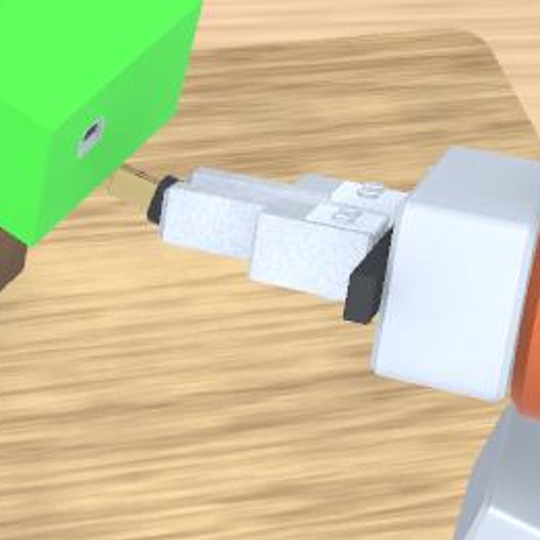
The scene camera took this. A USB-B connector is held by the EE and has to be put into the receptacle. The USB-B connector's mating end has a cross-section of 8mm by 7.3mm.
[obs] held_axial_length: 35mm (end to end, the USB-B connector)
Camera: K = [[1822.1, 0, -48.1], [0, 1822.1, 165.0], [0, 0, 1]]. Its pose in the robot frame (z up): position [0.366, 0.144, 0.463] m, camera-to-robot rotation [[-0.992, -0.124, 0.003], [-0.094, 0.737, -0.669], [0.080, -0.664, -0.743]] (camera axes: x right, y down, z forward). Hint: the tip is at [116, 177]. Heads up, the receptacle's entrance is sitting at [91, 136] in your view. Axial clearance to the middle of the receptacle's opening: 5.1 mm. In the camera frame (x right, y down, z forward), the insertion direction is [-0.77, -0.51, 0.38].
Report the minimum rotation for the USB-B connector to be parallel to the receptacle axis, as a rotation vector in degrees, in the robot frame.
[-1, -1, -9]
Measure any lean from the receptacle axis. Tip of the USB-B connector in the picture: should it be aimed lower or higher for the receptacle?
higher
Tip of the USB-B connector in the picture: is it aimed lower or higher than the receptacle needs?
lower
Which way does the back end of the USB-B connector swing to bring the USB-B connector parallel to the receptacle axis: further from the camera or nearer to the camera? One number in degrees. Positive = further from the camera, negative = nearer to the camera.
-5
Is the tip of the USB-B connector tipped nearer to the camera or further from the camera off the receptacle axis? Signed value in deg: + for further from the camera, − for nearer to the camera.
-5
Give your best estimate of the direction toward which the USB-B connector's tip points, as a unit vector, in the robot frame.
[0.91, -0.42, -0.02]
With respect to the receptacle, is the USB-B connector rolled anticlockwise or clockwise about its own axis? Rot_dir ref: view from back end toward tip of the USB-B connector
Clockwise
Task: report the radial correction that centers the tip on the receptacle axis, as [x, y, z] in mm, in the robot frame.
[4.7, 6.9, 18.8]
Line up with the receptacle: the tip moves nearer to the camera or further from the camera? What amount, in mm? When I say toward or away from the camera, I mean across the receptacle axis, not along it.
19.8 mm nearer
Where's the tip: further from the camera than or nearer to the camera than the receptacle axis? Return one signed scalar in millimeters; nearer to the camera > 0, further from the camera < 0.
-19.8
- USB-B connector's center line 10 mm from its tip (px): [150, 193]
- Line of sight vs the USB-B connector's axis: 77 degrees
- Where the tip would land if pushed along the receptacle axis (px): [100, 167]
